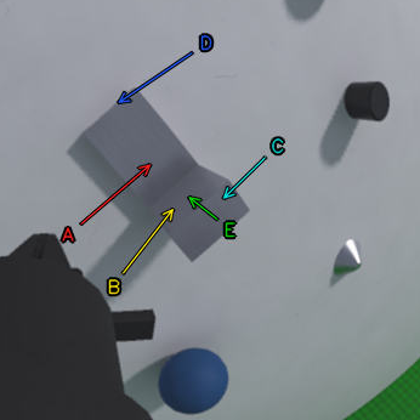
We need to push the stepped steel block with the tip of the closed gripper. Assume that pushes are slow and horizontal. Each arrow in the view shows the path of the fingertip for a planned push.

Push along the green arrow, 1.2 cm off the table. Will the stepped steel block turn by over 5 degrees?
No
